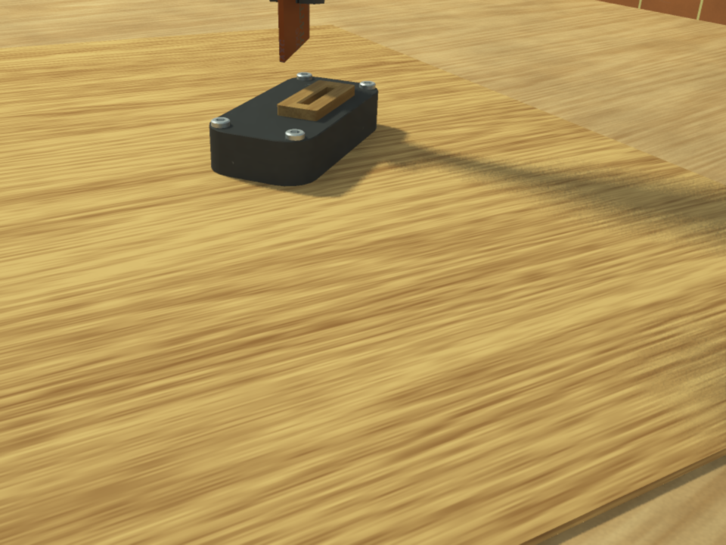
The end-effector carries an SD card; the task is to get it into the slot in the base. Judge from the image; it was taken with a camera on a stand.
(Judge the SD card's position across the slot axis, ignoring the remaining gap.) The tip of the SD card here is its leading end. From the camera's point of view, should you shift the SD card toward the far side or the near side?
The near side

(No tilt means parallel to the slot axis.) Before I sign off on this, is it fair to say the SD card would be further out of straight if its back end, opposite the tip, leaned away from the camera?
No

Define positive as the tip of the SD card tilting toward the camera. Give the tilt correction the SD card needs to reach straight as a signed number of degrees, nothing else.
11

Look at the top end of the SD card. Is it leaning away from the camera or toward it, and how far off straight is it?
Toward the camera, 11 degrees

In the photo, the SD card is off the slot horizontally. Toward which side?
The left side

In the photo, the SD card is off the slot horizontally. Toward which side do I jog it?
The right side
